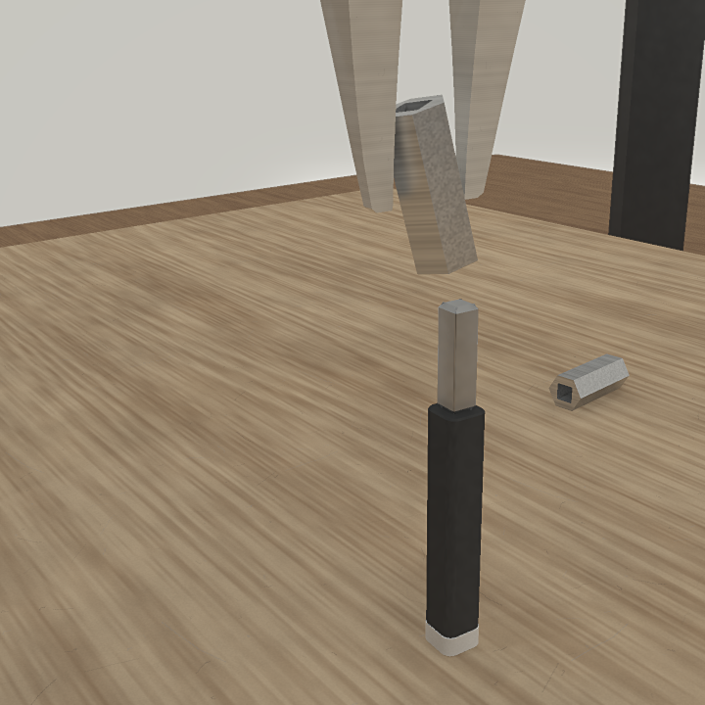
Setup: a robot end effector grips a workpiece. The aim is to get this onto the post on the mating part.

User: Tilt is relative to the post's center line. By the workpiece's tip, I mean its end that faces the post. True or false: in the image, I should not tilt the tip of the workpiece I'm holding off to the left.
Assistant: False
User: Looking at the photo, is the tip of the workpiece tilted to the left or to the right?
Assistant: To the right.
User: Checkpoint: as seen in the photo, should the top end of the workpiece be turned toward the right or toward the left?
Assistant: right
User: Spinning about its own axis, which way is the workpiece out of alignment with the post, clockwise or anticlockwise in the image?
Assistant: It's out anticlockwise.
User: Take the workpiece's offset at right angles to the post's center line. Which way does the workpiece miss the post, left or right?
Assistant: left
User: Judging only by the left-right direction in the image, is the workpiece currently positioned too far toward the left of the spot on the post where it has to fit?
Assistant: Yes
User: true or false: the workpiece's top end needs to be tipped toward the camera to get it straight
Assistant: false
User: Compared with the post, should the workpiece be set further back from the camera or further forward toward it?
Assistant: Further back
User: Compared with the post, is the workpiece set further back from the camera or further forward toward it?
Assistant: Further forward
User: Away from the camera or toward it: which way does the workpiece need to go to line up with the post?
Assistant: away
